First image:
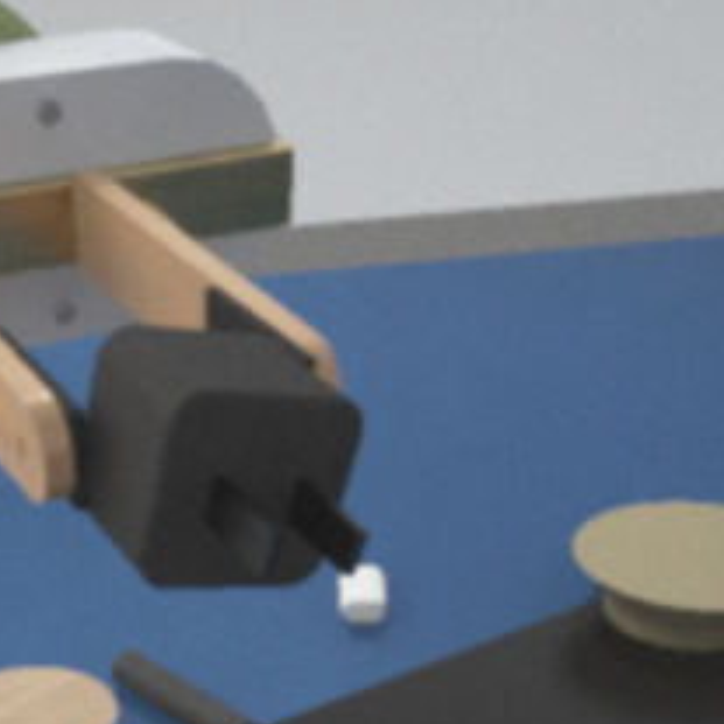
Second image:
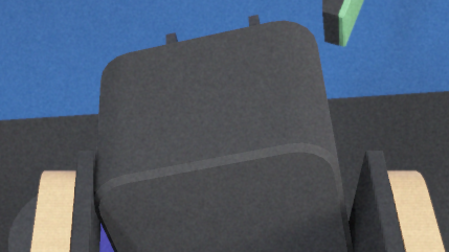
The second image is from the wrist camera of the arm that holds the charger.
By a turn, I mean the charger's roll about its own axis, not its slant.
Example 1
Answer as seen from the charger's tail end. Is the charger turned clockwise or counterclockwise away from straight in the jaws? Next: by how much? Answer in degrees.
15.0 degrees counterclockwise

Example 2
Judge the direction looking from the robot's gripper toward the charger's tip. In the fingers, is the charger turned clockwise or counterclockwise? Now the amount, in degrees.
15.0 degrees counterclockwise

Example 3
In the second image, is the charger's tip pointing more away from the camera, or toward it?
Away

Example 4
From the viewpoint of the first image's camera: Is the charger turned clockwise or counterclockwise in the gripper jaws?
Clockwise
